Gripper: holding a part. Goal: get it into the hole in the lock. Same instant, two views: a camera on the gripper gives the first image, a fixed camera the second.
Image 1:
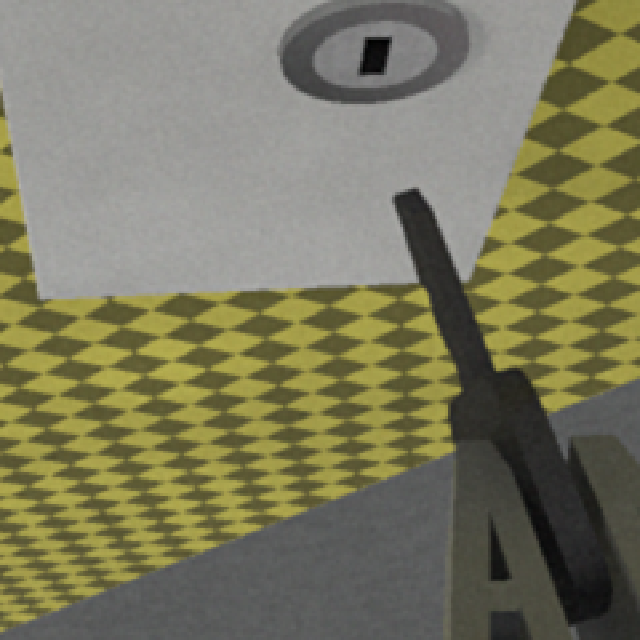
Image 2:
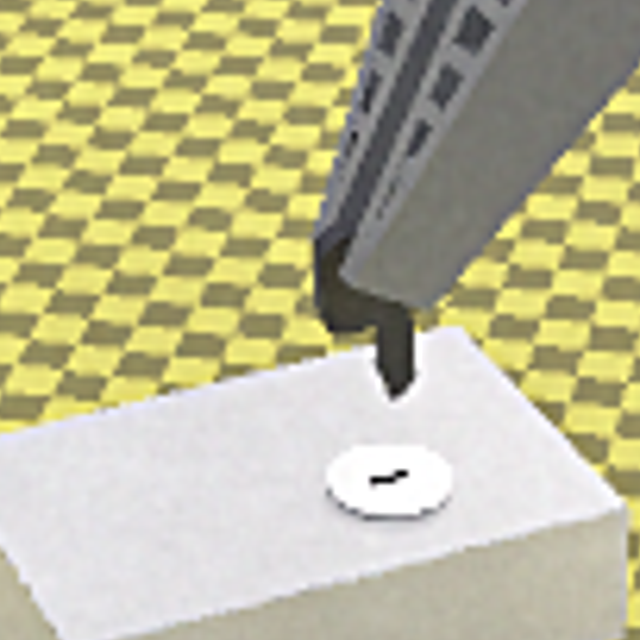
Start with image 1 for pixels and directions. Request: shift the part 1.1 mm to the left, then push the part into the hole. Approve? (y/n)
No. Tilt the part's back end 13° to the left and 13° toward the viewer, pivoting on its tip. Then make that move, and push it straight in.
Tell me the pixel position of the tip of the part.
(404, 193)
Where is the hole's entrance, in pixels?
(374, 56)
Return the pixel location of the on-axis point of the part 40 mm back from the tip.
(563, 601)
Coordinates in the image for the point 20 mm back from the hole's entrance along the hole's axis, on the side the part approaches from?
(397, 231)
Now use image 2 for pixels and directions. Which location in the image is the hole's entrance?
(389, 478)
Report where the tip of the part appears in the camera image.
(394, 393)
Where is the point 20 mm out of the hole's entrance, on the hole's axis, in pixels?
(389, 369)
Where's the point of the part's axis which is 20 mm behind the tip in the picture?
(388, 309)
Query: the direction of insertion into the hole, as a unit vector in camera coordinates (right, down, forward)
[0.04, 0.90, 0.43]
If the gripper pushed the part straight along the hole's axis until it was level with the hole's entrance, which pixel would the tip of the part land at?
(393, 481)
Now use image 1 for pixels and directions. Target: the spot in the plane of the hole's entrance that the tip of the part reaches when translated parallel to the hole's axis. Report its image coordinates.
(385, 53)
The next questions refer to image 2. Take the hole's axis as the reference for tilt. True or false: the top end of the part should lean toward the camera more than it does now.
False
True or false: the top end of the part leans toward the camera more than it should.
True
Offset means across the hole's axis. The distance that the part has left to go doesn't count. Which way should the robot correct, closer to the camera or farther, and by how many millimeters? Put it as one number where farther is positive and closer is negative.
+0.8 mm
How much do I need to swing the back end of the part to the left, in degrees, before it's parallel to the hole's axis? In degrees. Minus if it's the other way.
-3
